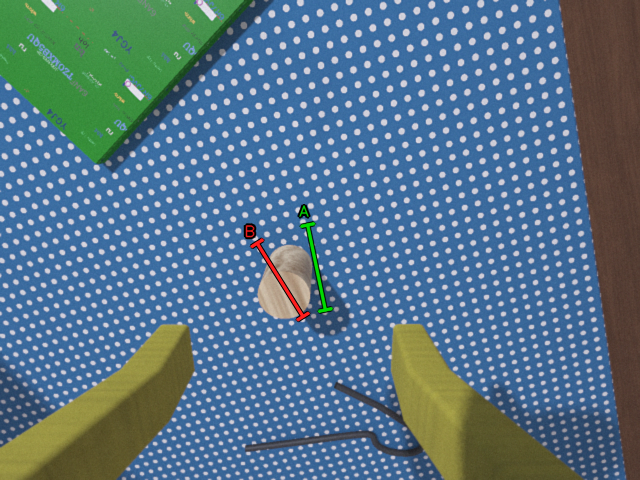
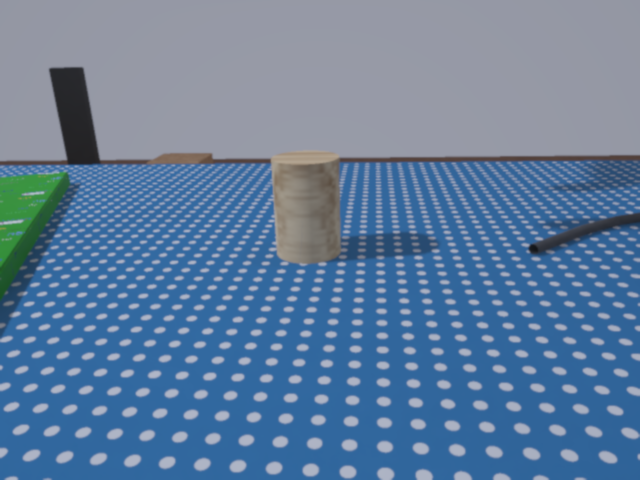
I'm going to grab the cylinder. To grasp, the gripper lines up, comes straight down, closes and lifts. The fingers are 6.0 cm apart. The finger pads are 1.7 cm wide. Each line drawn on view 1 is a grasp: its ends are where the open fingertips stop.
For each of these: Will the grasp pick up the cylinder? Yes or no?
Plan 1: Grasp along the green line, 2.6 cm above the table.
No
